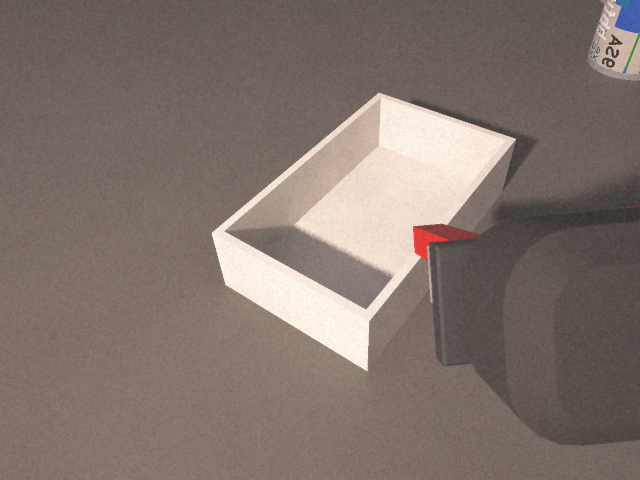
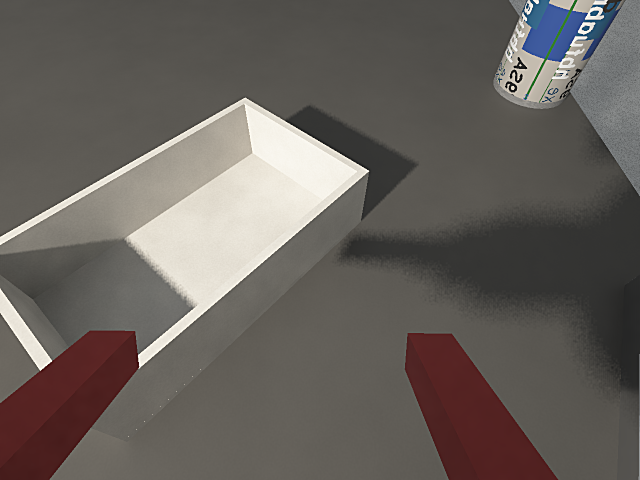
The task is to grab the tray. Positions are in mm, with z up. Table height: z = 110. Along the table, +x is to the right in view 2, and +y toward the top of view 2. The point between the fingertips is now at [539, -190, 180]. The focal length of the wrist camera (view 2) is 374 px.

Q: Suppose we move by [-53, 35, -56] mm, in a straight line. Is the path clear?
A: No

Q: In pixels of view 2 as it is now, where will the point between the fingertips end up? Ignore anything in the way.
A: [164, 312]

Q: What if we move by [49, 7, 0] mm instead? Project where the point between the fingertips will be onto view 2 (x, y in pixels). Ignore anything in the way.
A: [465, 320]
